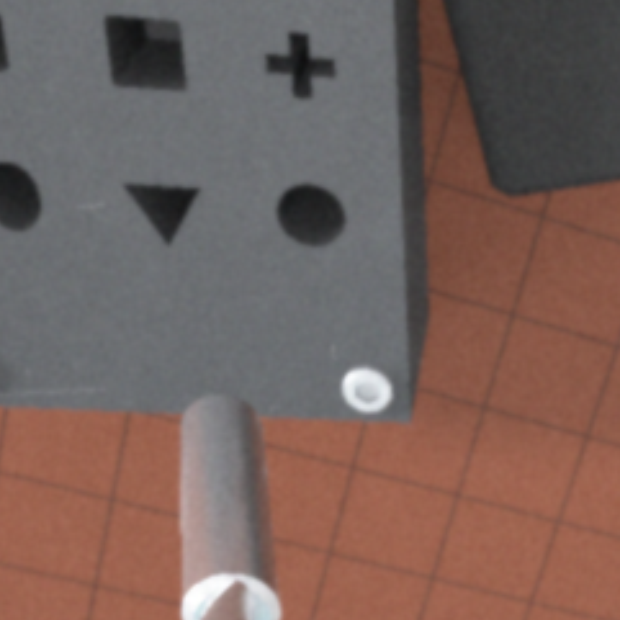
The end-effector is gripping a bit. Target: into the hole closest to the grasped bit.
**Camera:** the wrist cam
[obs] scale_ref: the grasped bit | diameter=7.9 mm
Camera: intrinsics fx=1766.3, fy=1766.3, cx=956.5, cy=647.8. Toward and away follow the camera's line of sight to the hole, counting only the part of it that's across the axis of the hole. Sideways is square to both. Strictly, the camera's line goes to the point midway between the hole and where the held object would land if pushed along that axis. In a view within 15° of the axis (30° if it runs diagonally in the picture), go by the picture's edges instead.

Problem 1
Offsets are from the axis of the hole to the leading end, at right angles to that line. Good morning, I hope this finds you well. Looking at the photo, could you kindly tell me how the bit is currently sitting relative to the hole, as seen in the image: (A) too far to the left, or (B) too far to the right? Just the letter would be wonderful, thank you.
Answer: A
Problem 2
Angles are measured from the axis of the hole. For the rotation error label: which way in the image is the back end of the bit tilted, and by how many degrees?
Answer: Right, 9°
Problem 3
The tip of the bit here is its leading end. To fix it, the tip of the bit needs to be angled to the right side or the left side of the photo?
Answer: It needs to be angled to the right side.
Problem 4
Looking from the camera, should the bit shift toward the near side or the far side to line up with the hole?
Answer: Near side
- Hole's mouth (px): (311, 215)
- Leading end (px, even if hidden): (222, 426)
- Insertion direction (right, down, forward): [-0.17, -0.56, 0.81]
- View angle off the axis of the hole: 22°
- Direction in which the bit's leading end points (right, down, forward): [-0.34, -0.53, 0.77]
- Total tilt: 10°
